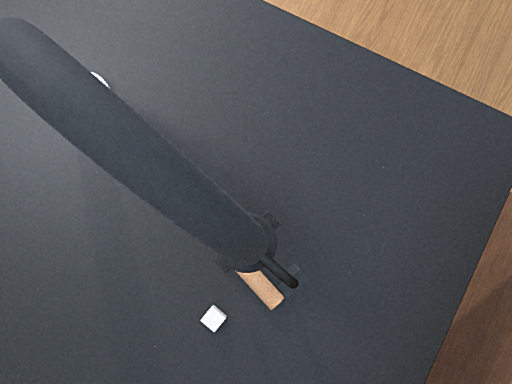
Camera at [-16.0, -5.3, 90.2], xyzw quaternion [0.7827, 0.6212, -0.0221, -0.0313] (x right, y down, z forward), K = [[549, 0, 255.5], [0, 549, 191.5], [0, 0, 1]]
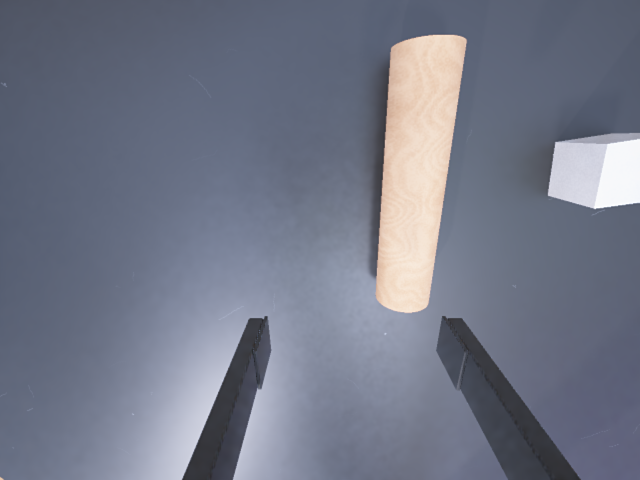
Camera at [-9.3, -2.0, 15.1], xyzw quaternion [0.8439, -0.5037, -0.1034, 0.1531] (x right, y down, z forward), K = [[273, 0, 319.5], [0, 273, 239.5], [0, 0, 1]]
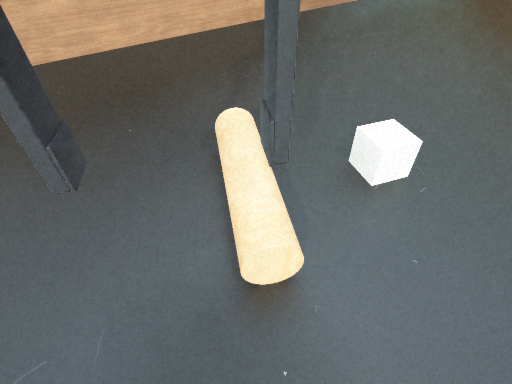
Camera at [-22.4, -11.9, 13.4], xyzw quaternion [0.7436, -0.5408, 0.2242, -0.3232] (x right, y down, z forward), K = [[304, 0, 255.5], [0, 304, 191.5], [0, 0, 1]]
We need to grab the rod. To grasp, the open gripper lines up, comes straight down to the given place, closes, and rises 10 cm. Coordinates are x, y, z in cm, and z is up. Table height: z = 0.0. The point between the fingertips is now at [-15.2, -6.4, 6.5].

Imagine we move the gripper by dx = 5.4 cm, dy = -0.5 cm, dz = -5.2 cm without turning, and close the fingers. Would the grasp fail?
No.

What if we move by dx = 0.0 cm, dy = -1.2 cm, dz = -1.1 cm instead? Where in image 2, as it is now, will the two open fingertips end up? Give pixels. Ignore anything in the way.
[299, 326] and [451, 326]

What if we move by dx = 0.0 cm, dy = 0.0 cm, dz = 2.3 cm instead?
[255, 384] and [467, 385]
